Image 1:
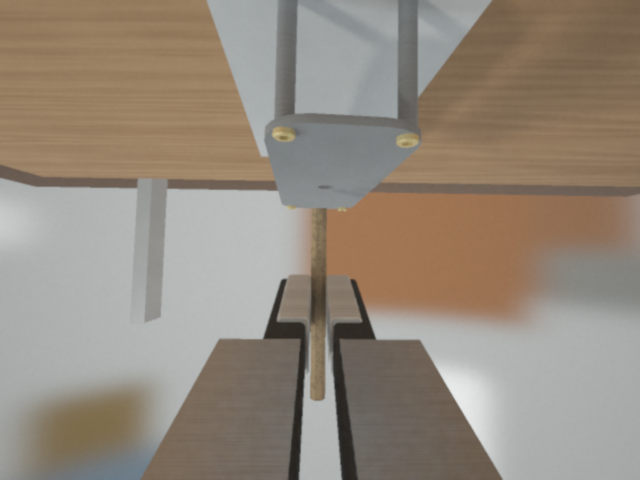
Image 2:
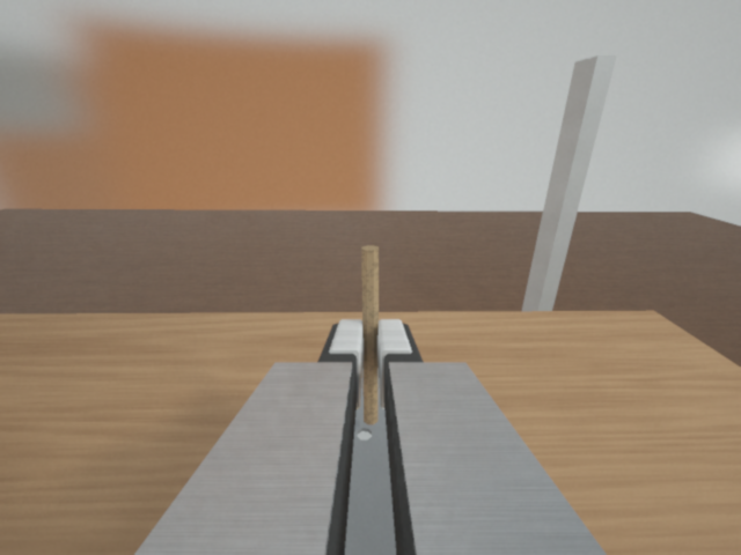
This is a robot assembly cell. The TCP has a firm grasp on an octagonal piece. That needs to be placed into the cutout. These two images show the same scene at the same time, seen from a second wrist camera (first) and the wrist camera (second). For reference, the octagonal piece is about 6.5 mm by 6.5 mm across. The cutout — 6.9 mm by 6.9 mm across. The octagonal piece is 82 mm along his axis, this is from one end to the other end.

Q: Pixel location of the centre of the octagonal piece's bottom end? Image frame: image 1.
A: (319, 208)
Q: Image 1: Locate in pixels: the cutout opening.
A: (326, 187)
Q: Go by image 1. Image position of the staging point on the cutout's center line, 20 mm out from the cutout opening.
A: (325, 233)
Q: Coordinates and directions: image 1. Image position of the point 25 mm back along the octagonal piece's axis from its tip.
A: (318, 266)
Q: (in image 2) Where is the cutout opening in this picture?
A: (364, 433)
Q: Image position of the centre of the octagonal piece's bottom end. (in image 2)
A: (370, 419)
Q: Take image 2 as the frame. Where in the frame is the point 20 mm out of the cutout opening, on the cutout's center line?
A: (364, 401)
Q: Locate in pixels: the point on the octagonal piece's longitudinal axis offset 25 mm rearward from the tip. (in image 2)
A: (370, 373)
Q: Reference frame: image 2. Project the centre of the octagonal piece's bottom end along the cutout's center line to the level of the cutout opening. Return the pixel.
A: (370, 434)
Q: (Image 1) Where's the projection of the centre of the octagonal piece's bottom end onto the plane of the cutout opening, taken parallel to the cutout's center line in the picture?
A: (319, 187)
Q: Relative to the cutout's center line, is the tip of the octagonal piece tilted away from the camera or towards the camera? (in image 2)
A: towards
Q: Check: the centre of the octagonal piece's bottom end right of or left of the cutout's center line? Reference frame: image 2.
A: right
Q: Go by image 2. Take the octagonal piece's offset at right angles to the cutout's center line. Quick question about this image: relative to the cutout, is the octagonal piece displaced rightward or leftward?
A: It's displaced rightward.
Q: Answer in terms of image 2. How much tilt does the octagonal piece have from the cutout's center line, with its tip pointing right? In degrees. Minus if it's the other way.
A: 1
